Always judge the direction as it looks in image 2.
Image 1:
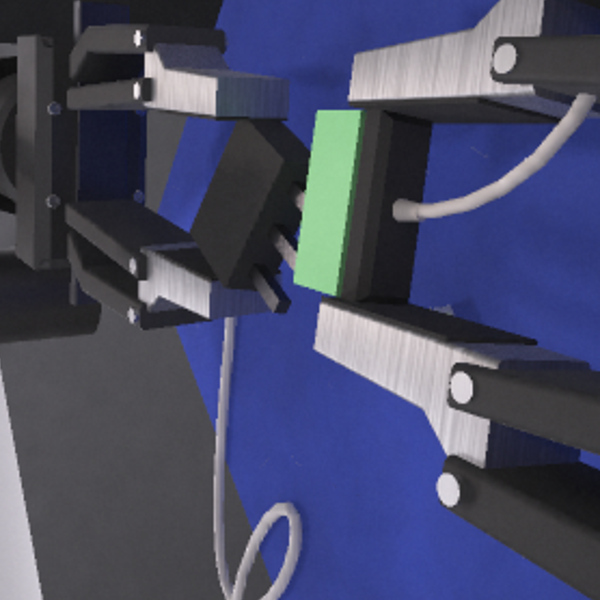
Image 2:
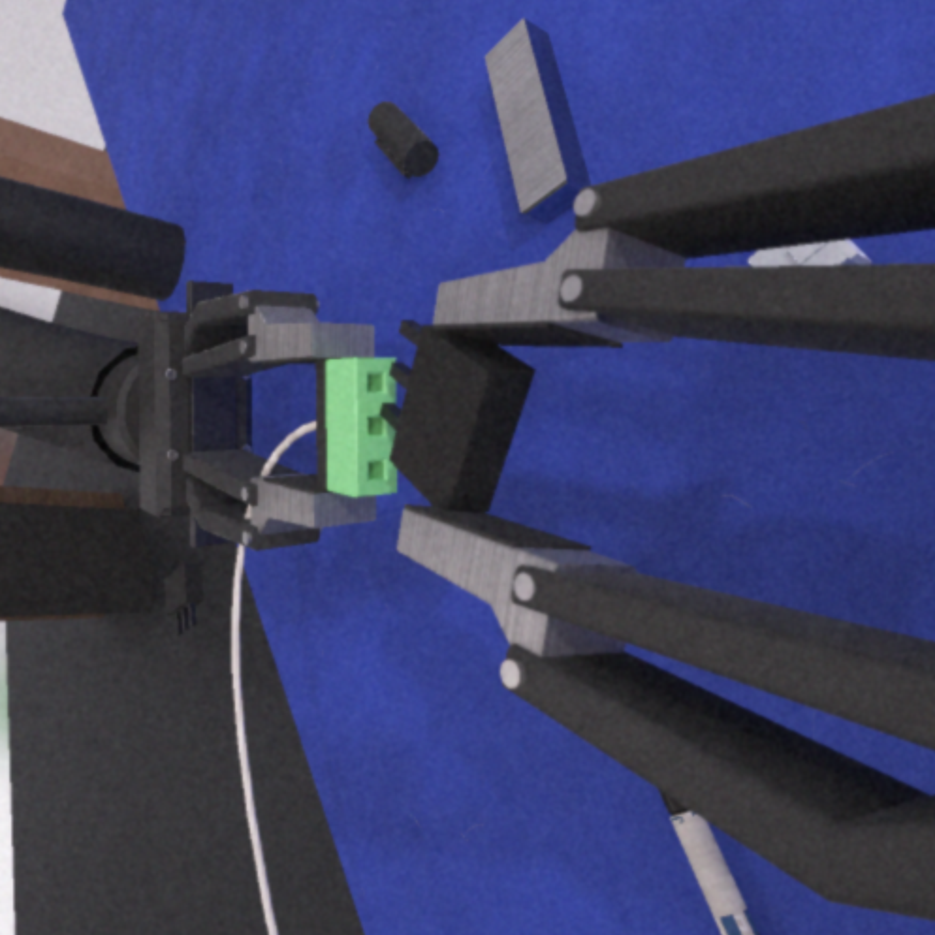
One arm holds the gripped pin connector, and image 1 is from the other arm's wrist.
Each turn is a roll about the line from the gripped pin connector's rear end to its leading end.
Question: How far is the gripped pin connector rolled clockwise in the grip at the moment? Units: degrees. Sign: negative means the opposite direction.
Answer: -12

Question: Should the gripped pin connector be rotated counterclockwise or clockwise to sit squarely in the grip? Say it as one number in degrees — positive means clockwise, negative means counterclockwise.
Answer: 12
